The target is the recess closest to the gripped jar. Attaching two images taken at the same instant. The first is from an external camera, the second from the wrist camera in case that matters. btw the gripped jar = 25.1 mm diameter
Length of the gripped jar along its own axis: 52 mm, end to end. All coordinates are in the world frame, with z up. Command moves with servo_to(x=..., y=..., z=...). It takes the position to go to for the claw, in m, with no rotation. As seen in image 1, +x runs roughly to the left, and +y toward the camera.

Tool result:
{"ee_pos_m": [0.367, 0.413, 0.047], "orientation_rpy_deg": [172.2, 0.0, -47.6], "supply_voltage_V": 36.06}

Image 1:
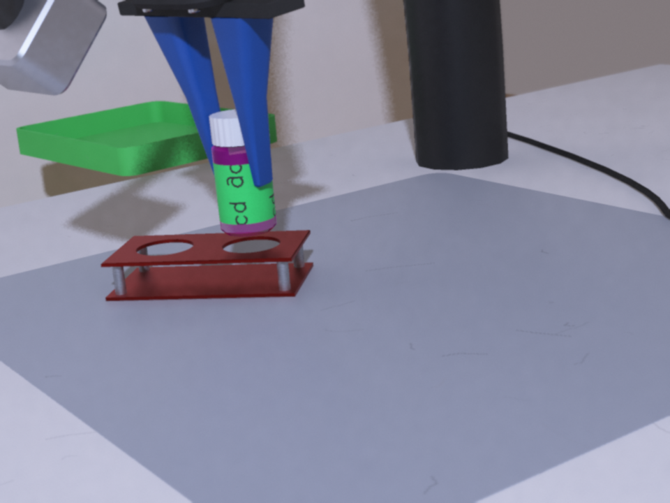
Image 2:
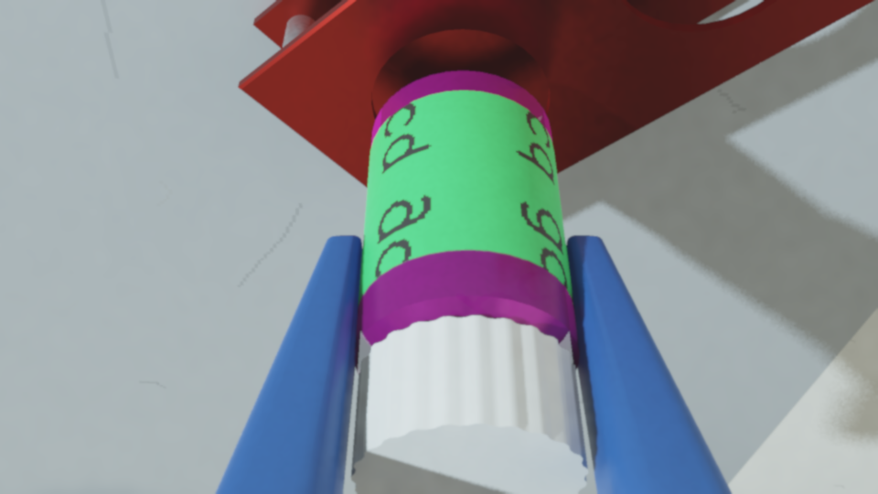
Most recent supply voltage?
36.06 V
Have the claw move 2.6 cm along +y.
servo_to(x=0.367, y=0.439, z=0.047)
